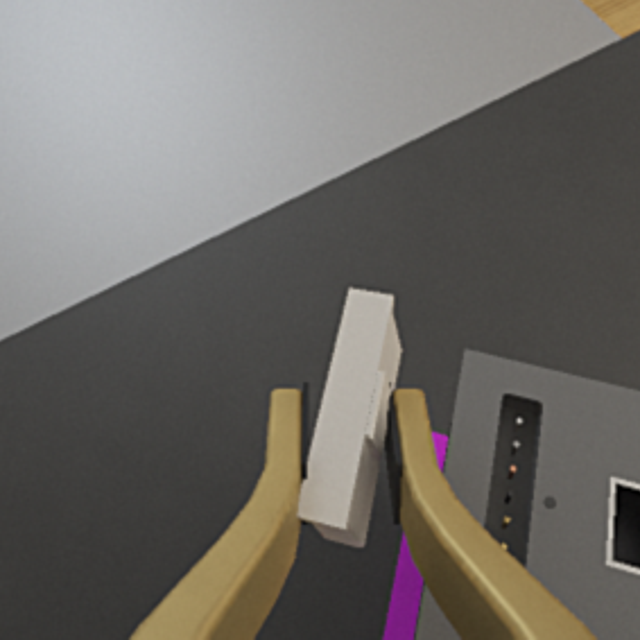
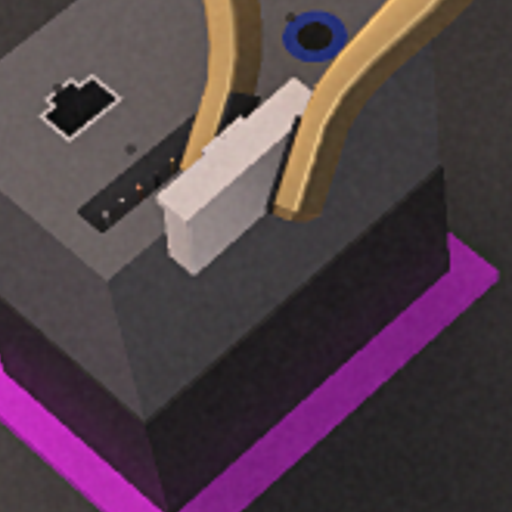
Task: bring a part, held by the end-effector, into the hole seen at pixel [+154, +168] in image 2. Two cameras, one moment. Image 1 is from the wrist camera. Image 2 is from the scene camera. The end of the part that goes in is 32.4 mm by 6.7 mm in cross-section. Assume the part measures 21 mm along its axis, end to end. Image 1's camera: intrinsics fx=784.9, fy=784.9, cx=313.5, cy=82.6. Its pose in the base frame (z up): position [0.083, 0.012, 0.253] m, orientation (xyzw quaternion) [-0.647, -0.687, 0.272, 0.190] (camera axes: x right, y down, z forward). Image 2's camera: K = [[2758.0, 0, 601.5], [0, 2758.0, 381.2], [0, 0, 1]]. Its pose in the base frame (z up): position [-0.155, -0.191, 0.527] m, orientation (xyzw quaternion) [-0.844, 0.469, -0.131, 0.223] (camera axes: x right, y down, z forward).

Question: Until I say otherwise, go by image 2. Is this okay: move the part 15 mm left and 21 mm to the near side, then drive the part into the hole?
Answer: No. That move goes the wrong way. Swing the part's upper end 3° left and 4° to the far side, pivoting on its bottom. Shift the part 15 mm left and 21 mm to the far side. Then push it straight in.
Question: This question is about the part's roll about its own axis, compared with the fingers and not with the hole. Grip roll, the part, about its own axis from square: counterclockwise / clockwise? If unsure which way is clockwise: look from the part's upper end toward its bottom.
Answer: clockwise
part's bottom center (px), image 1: [365, 436]
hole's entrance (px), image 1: [511, 491]
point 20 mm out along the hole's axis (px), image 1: [525, 464]
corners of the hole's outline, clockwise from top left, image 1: [502, 391], [543, 402], [521, 608], [474, 594]
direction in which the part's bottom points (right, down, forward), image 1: [0.17, 0.63, 0.76]
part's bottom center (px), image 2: [245, 208]
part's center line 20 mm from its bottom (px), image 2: [241, 150]
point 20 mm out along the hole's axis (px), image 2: [140, 106]
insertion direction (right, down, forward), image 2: [-0.01, 0.50, 0.87]
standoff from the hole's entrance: 12 mm
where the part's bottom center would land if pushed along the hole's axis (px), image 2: [251, 245]
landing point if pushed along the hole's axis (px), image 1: [367, 454]
